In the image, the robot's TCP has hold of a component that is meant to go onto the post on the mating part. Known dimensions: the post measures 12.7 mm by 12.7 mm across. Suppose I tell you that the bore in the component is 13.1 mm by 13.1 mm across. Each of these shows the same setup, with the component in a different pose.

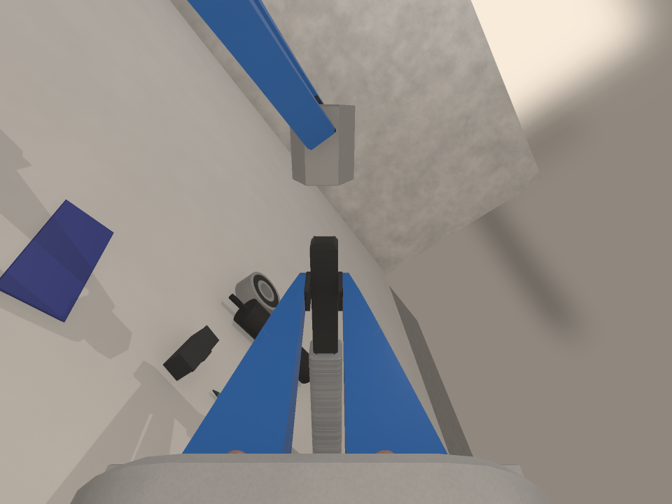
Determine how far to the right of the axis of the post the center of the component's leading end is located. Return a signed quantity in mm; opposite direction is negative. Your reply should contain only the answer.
0.0
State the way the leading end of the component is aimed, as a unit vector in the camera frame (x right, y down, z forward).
[0.00, 0.91, 0.41]

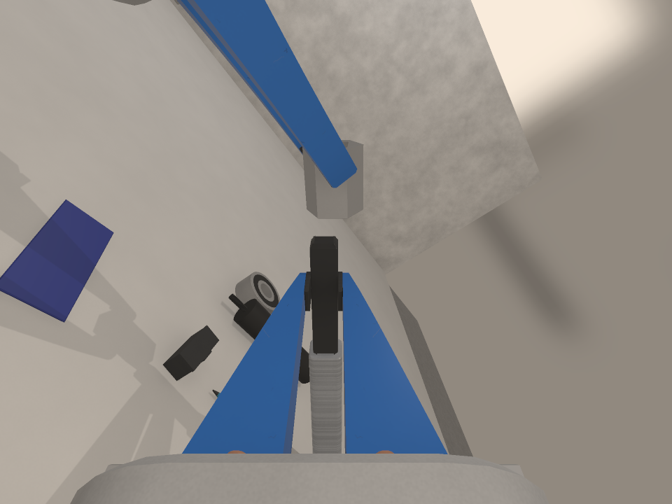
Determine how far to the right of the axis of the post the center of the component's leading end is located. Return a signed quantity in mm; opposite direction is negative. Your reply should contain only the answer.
+5.0
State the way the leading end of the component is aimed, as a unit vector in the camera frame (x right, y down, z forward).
[0.03, 0.89, 0.45]

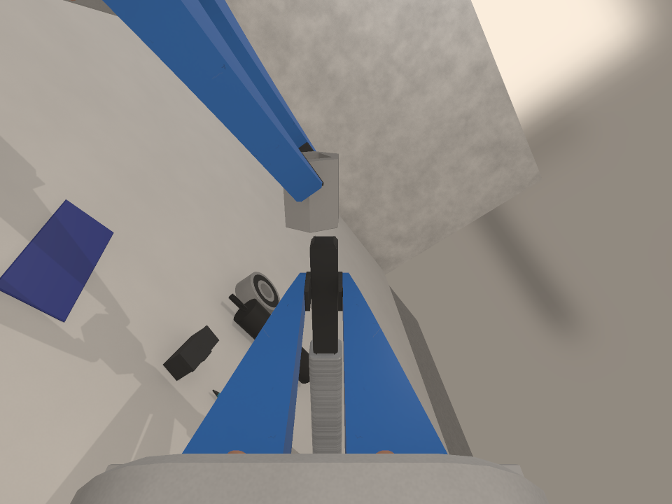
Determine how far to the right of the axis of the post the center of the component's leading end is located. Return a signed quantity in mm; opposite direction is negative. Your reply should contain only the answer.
-4.8
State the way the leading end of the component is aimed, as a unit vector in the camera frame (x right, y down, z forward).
[0.00, 0.91, 0.41]

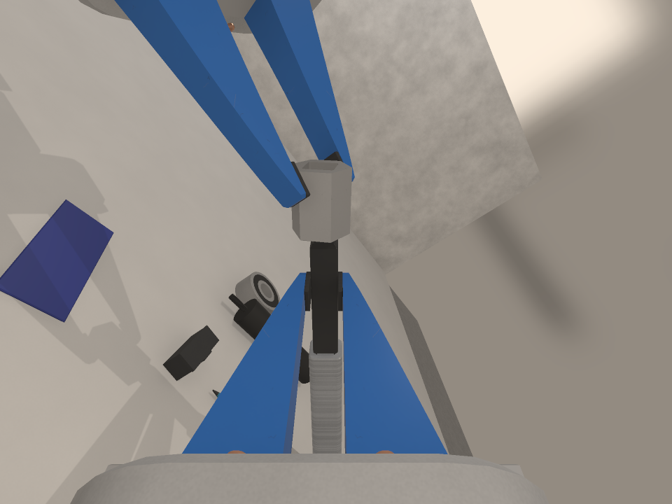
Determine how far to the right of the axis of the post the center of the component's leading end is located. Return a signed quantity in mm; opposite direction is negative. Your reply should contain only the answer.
-1.4
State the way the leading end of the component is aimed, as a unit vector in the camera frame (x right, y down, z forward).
[-0.02, 0.90, 0.44]

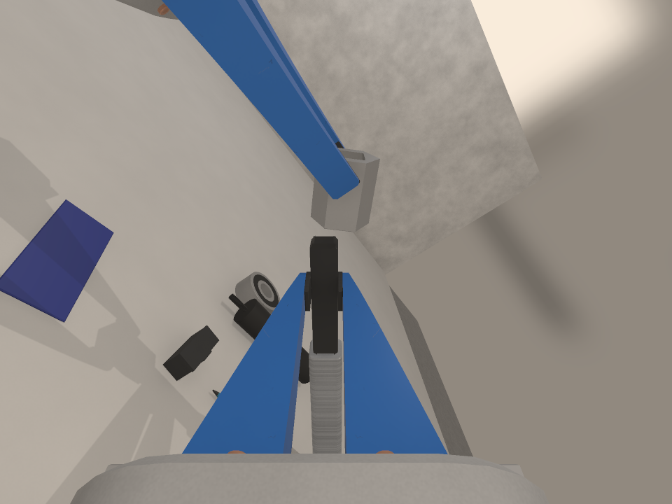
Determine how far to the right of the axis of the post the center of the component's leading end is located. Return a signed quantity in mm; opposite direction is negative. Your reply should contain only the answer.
+7.1
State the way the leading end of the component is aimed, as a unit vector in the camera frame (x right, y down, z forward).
[-0.12, 0.88, 0.46]

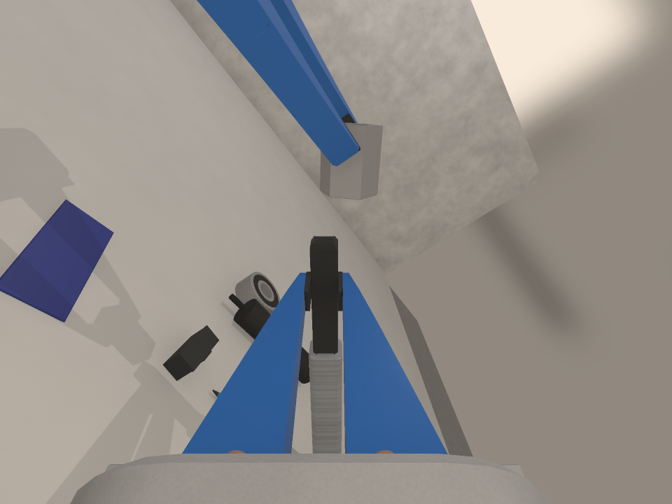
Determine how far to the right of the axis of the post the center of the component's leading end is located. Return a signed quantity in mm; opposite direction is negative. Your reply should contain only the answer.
+11.0
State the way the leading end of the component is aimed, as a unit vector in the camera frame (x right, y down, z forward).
[-0.04, 0.93, 0.38]

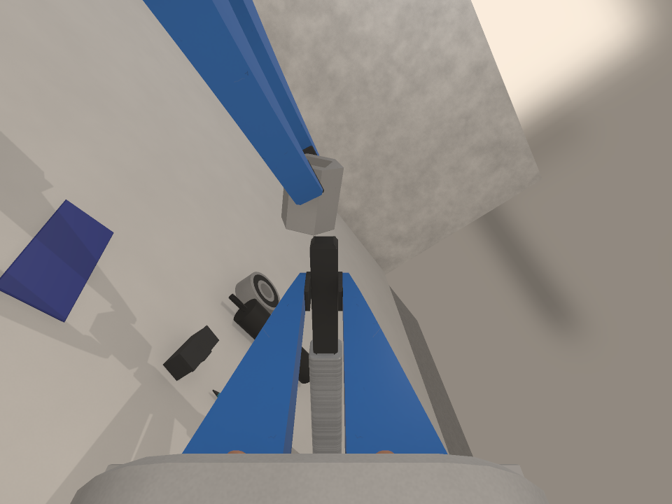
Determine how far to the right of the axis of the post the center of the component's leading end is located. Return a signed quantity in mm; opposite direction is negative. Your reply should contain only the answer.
-7.5
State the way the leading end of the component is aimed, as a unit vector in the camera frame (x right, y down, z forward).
[-0.14, 0.87, 0.46]

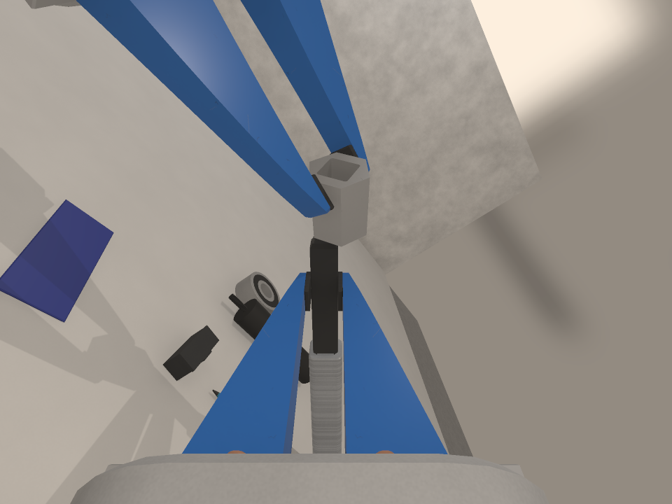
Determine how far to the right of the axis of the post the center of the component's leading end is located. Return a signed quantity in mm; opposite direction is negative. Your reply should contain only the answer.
+6.9
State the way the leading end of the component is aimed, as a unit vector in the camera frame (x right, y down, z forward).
[0.01, 0.71, 0.70]
